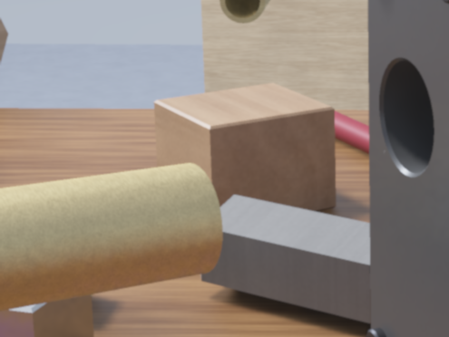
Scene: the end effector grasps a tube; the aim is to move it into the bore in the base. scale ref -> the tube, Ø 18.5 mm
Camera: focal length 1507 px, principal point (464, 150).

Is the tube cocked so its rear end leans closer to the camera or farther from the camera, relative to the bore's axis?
Closer
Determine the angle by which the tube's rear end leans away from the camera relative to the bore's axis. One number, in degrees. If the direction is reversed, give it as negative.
-8.3
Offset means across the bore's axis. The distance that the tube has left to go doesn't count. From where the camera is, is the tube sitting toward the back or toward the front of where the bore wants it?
back
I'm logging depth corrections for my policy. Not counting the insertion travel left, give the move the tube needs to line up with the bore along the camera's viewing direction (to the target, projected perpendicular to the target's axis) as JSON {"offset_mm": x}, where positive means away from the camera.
{"offset_mm": -5.2}
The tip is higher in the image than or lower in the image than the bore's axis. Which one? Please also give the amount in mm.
Lower, 11.8 mm
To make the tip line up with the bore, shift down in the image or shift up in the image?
Up
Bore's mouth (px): (405, 117)
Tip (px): (195, 218)
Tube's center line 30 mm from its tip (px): (19, 246)
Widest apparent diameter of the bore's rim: 113 px
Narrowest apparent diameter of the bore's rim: 50 px
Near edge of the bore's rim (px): (431, 112)
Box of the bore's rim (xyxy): [380, 60, 432, 173]
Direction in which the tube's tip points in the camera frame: [0.80, -0.12, 0.59]
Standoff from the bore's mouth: 38.3 mm
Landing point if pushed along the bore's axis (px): (402, 185)
